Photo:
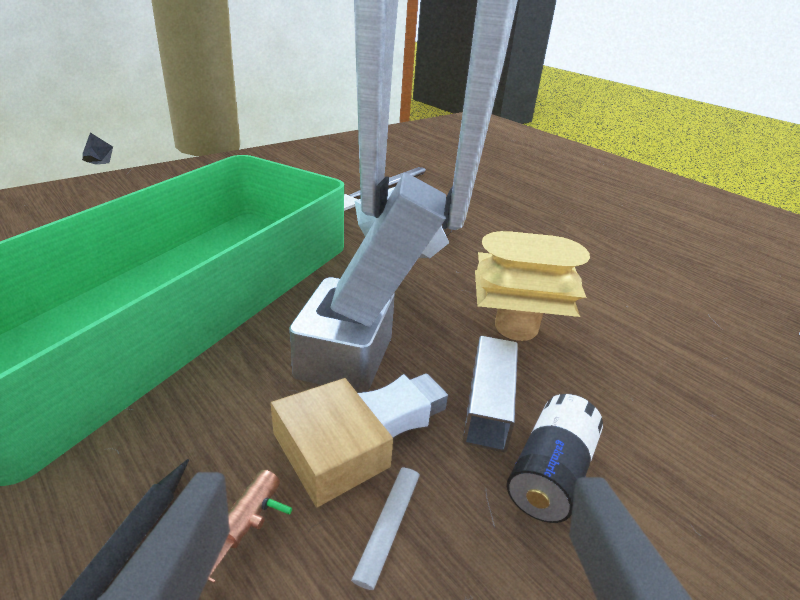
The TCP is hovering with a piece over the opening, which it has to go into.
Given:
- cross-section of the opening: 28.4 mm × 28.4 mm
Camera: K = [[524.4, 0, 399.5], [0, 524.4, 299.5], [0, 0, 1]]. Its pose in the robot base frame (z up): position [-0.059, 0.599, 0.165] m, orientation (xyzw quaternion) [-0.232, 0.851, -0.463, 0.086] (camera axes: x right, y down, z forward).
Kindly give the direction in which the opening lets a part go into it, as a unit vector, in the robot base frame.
[0.00, 0.00, -1.00]
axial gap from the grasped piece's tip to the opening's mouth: 5.5 mm
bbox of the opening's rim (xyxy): [312, 285, 382, 325]
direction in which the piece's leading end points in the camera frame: [-0.48, 0.66, 0.57]
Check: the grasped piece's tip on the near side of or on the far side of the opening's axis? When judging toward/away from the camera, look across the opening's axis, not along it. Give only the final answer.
near side
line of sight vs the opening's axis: 55.4 degrees
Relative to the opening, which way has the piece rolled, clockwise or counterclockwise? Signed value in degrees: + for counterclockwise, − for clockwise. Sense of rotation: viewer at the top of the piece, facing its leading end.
10.5
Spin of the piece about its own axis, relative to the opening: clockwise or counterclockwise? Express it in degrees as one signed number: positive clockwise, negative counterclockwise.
-10.5
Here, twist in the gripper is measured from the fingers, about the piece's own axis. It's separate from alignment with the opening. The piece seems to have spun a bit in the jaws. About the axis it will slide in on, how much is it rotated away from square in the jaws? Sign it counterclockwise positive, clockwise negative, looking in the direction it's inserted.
10.4°
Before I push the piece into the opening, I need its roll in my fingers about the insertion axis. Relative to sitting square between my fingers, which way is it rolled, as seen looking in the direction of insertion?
Counterclockwise
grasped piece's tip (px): [353, 305]
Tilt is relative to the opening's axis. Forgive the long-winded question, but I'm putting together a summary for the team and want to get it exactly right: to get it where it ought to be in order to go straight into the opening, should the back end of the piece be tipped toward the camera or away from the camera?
Away
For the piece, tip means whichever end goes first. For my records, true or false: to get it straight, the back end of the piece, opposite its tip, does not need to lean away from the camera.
False
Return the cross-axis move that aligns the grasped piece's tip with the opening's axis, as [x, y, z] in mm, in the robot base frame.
[6.3, -6.0, 0.0]
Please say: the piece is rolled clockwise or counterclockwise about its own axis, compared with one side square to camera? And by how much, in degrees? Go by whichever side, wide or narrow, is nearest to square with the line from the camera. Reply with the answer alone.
counterclockwise, 12.4 degrees
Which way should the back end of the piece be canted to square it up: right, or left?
It should be canted left.
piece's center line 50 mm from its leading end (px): [401, 230]
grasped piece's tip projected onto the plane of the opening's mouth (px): [353, 314]
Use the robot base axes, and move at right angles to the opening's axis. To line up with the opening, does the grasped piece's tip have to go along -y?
yes
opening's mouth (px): [349, 304]
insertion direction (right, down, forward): [-0.07, 0.83, 0.56]
